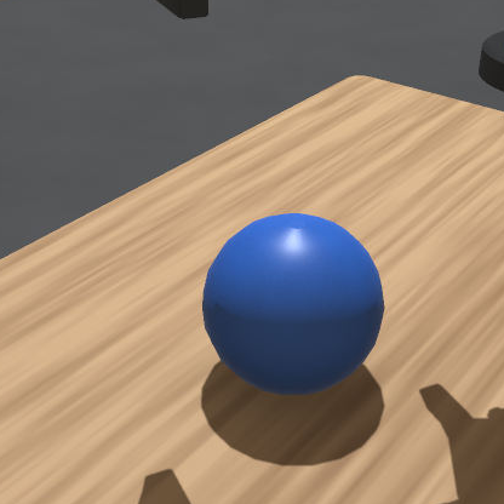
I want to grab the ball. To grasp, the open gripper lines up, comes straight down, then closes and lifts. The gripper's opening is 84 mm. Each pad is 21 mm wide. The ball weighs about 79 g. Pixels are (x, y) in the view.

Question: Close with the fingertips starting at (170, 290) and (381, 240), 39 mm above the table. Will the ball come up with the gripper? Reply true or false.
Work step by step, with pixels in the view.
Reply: Way in: clear.
The fingers overlap it by 24 mm from their tips.
Width at the pads: 60 mm
Once gripped, the pads press on it about 15° from head-on.
Weight: about 79 g
Center of mass: (293, 303), 13 mm horizontally from the middle of where it's gripped
The pads can hold that.
Answer: true
